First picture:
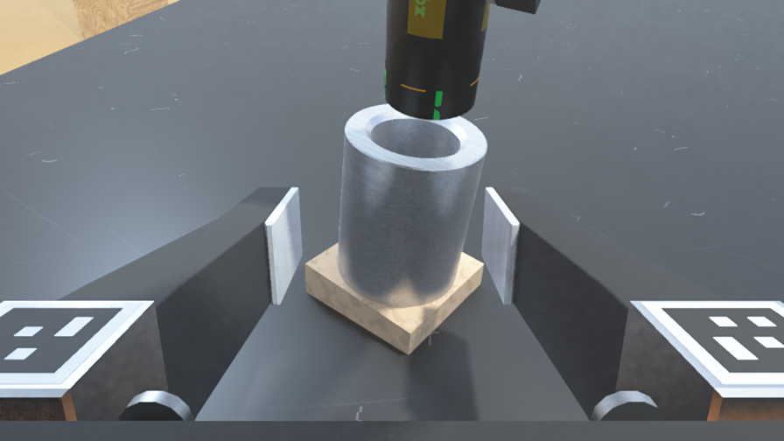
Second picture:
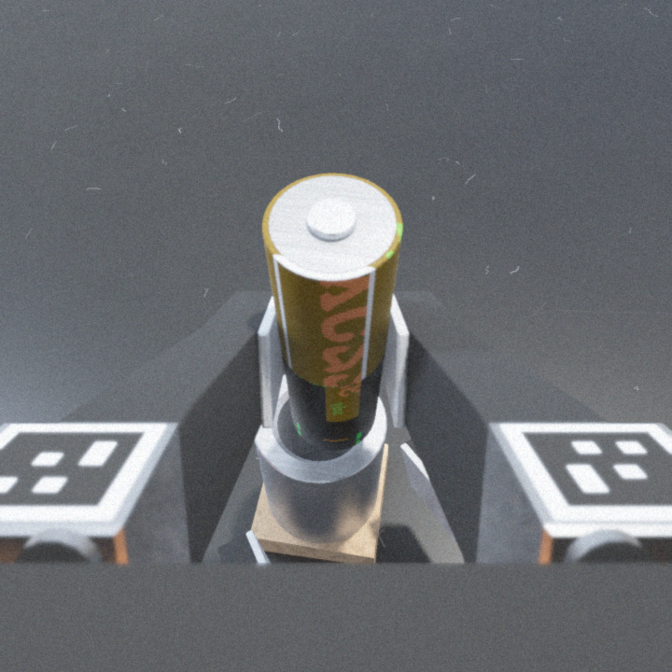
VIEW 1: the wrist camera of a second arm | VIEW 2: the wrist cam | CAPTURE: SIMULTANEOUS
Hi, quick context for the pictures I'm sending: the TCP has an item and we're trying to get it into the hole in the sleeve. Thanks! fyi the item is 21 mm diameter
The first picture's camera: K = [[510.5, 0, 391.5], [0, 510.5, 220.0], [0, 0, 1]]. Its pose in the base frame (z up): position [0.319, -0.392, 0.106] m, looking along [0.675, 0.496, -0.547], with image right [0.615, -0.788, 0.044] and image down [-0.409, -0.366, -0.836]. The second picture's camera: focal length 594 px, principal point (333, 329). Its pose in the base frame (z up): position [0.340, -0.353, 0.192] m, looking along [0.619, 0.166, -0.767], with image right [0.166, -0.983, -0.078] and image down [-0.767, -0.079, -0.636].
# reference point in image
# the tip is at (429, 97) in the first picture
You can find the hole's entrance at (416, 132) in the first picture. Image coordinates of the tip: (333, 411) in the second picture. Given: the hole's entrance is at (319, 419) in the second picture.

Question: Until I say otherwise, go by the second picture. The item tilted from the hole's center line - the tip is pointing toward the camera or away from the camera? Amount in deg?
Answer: 8 degrees away
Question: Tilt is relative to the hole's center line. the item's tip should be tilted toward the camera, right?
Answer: yes
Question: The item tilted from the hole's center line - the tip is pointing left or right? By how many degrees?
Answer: 0 degrees
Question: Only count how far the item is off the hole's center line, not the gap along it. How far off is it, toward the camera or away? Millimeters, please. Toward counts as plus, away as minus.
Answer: +5 mm
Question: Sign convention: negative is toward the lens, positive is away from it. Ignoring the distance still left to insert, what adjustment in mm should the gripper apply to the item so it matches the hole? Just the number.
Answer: 5
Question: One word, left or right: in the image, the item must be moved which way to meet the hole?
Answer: left
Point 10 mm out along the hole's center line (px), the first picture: (422, 95)
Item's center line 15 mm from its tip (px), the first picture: (435, 33)
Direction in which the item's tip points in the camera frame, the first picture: [-0.04, 0.74, 0.68]
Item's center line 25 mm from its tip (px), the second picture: (333, 363)
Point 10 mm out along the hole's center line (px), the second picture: (319, 399)
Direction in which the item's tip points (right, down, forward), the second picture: [0.00, 0.52, 0.85]
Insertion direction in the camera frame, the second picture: [0.00, 0.63, 0.78]
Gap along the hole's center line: 12 mm
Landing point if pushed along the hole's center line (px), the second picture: (333, 434)
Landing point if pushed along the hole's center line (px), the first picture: (422, 143)
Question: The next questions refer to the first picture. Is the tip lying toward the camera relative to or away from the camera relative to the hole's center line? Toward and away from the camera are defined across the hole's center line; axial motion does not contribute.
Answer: Toward
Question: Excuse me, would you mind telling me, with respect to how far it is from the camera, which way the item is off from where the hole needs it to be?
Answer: Too near the camera
